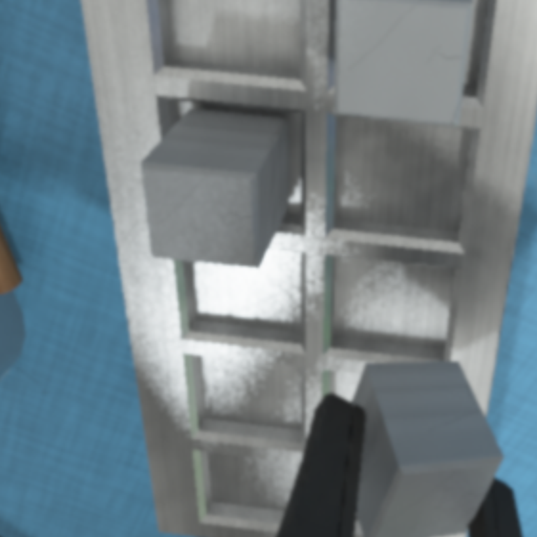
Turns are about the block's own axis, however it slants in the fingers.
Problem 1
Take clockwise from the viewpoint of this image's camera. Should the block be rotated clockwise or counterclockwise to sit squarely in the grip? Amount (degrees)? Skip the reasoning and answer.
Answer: clockwise, 17°
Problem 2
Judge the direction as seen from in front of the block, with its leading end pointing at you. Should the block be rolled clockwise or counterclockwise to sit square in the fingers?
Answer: counterclockwise
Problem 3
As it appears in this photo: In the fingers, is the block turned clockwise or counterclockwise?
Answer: counterclockwise
